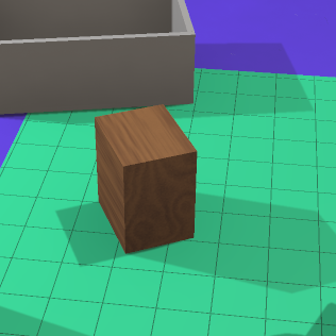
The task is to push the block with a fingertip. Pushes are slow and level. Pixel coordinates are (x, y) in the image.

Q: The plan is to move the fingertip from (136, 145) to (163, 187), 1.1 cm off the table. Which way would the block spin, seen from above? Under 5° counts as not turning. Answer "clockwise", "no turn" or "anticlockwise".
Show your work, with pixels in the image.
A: In the image, it goes mostly down.
The center of mass is at (144, 177). Projected to the push's height, it's at (144, 201).
The push's line passes right of the center of mass.
Pushing down, right of the center of mass, turns it clockwise.
Answer: clockwise
